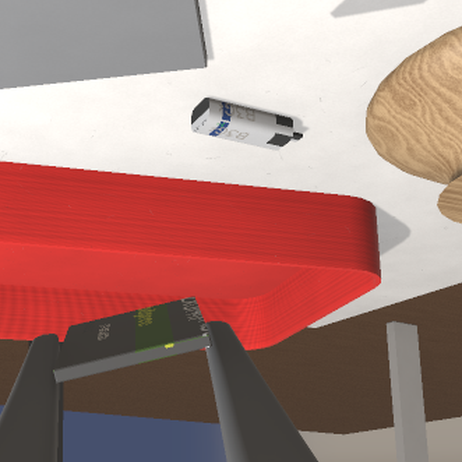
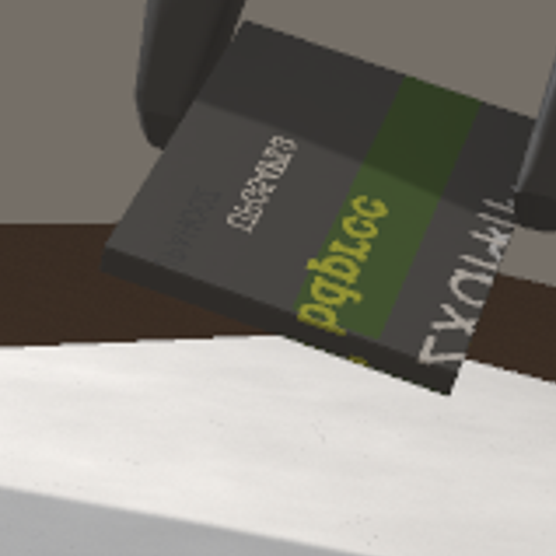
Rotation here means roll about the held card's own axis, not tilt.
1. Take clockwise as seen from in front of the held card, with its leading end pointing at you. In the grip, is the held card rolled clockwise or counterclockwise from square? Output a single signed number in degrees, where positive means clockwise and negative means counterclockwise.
9
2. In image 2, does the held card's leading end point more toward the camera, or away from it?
toward
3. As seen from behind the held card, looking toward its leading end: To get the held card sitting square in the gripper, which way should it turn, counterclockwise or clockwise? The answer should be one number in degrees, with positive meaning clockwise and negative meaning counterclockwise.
9
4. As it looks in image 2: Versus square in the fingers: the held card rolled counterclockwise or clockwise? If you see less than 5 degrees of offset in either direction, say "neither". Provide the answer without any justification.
clockwise
